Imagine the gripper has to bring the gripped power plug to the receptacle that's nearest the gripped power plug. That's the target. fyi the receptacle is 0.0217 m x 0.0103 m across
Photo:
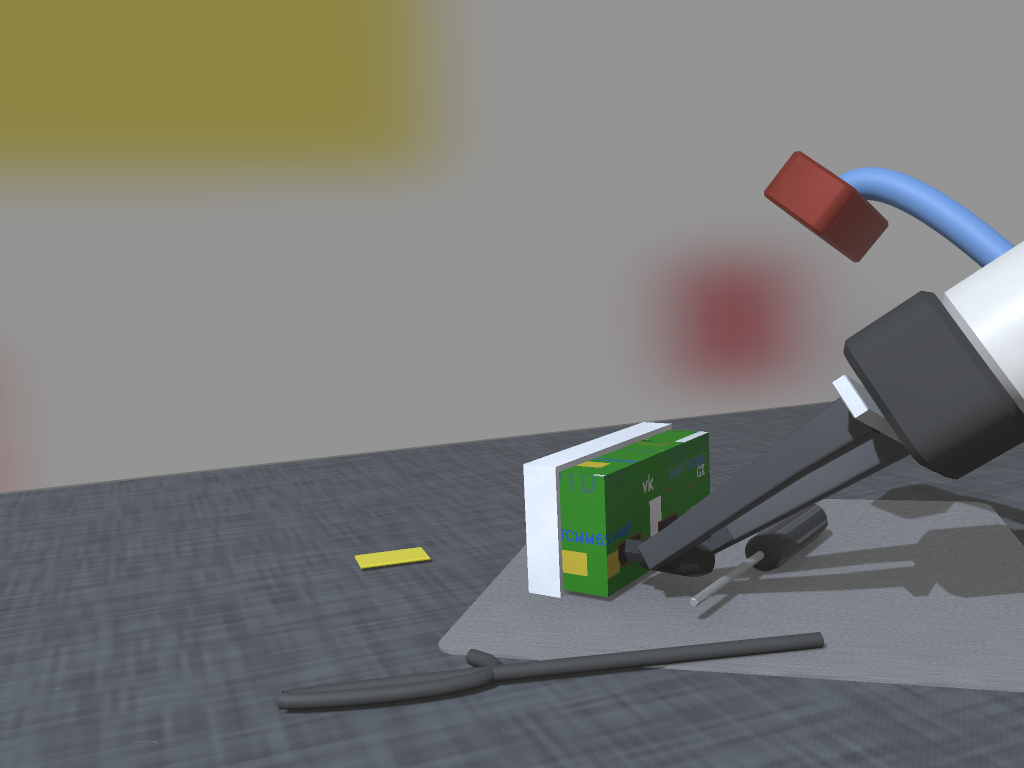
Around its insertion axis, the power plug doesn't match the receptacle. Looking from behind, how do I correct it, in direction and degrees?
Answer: Counter-clockwise by 16.5°
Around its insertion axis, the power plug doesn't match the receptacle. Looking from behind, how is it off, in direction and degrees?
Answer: Clockwise by 16.5°
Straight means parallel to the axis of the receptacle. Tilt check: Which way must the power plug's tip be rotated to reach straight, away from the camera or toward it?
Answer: The tip must be rotated 6.4° toward the camera.
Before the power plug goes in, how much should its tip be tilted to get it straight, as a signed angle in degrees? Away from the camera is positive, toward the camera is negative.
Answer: -6.4°
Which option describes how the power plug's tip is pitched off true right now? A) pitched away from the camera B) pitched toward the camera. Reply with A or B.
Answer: A
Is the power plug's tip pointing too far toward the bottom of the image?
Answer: No
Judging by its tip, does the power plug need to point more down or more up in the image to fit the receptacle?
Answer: down
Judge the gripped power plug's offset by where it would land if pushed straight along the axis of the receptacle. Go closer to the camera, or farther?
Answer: Closer.
